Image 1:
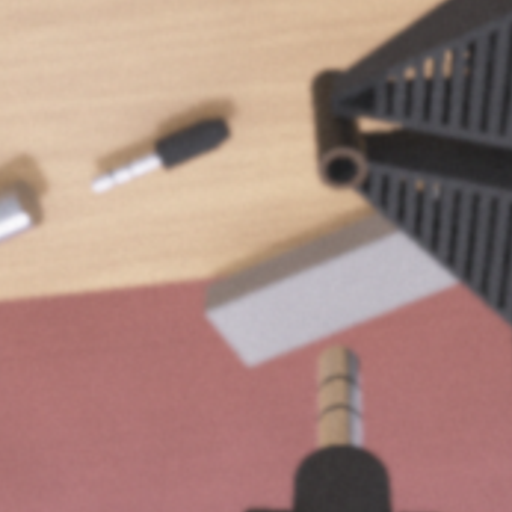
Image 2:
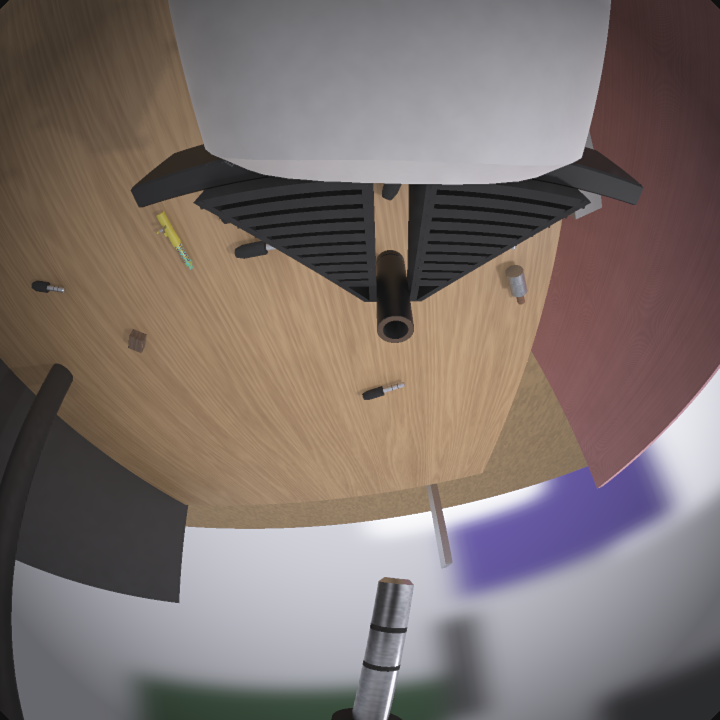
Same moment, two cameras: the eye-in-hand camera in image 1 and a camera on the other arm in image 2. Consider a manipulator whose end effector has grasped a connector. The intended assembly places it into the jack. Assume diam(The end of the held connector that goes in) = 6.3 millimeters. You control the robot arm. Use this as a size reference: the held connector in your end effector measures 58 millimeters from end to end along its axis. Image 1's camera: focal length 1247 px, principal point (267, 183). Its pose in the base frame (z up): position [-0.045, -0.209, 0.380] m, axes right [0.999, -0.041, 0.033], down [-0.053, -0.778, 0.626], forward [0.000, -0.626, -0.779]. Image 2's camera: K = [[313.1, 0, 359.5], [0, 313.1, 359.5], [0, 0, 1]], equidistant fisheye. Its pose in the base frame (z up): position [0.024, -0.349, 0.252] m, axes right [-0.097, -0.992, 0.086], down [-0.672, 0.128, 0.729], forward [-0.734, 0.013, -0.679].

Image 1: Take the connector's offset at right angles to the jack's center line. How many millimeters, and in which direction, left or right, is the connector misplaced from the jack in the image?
4 mm, left
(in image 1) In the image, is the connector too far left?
Yes
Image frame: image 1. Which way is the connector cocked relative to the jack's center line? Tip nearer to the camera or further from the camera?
further
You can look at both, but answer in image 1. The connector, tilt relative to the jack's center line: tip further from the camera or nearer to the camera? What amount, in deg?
further, 8 degrees
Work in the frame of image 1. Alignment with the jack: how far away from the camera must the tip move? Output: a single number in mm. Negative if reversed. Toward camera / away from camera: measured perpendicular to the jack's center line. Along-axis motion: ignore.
+2
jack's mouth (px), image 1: (342, 169)
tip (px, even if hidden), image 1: (338, 360)
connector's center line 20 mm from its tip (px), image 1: (340, 438)
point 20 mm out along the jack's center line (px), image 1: (348, 228)
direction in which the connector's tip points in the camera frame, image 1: [0.04, -0.41, 0.91]
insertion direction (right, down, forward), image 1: [-0.01, -0.53, 0.85]
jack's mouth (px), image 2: (395, 329)
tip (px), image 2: (396, 578)
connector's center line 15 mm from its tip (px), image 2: (383, 654)
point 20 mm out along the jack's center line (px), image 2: (399, 393)
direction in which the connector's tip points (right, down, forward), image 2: [0.17, -0.78, 0.61]
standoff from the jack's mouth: 58 mm
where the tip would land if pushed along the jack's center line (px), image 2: (390, 341)
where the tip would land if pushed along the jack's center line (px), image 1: (320, 164)
